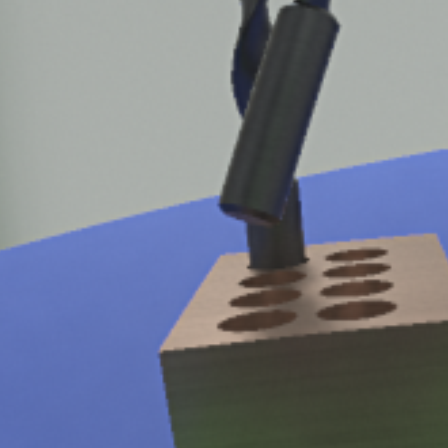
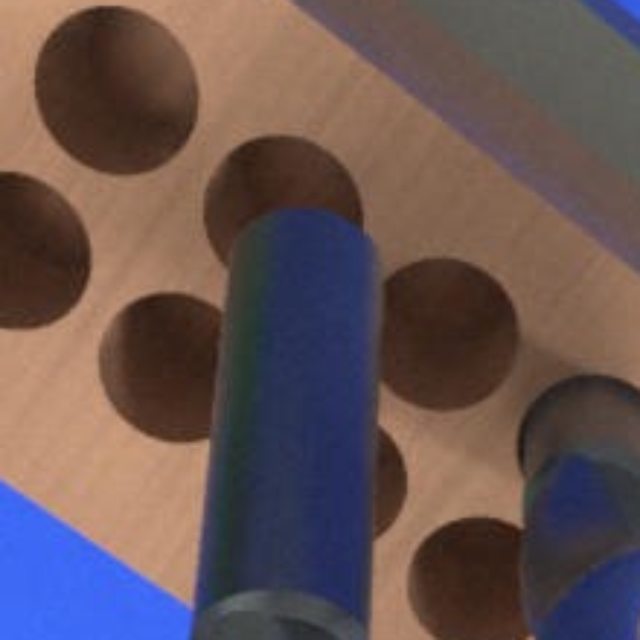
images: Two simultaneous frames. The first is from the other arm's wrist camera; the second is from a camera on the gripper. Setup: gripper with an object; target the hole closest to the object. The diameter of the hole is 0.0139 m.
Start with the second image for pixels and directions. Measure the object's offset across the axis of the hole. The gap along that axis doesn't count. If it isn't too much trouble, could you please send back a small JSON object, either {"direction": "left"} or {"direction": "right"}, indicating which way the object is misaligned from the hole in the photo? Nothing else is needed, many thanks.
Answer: {"direction": "right"}
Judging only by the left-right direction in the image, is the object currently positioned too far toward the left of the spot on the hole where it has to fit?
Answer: No
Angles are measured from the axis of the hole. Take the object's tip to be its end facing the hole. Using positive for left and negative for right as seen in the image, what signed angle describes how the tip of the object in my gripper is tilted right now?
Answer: 2°
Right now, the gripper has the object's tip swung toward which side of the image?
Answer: Left
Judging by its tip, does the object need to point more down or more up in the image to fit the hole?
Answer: down
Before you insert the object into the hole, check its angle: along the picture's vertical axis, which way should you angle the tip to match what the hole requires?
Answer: Down
